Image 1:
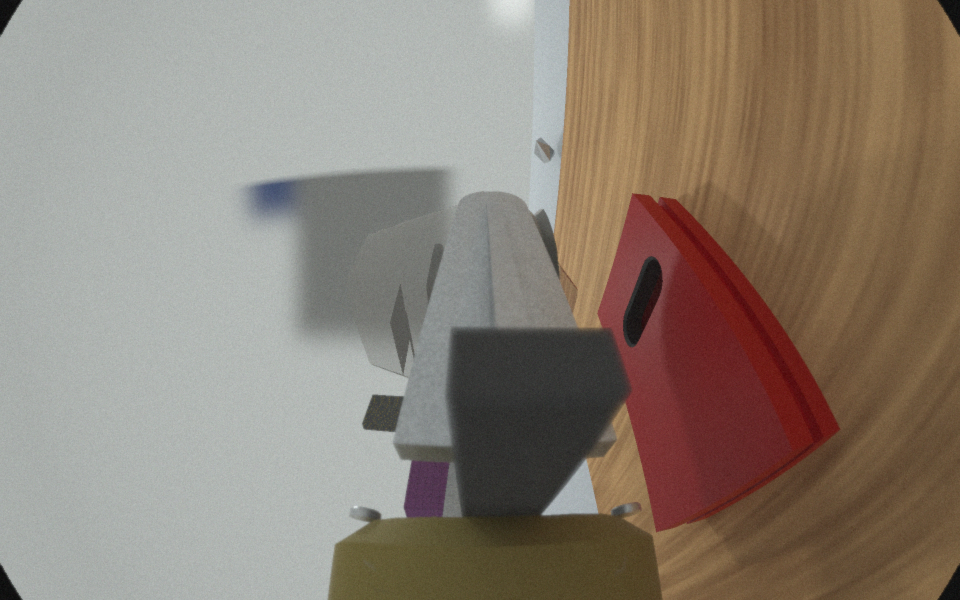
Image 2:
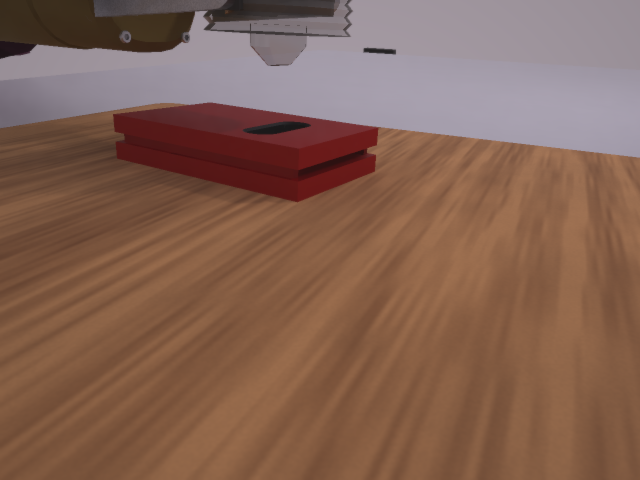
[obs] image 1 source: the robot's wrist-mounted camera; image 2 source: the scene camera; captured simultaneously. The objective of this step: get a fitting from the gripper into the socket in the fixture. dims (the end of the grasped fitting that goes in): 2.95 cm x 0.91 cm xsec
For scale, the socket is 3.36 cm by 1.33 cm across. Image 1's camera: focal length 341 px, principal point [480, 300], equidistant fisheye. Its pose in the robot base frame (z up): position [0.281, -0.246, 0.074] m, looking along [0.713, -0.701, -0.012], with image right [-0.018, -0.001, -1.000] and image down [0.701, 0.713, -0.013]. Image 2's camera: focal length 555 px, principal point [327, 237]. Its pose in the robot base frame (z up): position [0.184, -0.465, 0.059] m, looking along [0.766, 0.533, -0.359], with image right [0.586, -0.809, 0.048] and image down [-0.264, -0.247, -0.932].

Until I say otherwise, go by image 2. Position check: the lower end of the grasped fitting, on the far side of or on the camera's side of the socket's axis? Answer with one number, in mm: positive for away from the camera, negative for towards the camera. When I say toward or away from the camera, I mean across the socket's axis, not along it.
0.0
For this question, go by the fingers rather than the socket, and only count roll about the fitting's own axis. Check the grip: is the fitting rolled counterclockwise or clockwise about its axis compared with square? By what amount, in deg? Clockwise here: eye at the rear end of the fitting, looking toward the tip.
0.0 deg
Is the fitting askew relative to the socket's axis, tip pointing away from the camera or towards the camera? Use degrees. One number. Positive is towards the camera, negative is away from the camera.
0.0
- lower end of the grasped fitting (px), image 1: [573, 303]
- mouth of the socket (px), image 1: [640, 304]
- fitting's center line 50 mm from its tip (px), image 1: [413, 301]
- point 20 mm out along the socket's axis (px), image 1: [585, 303]
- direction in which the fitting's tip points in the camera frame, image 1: [1.00, 0.01, 0.01]
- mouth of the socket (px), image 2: [278, 127]
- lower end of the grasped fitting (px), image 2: [279, 65]
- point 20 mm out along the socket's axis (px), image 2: [278, 76]
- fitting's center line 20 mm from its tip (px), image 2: [279, 9]
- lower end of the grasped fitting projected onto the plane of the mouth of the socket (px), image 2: [278, 127]
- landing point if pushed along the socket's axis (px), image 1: [640, 304]
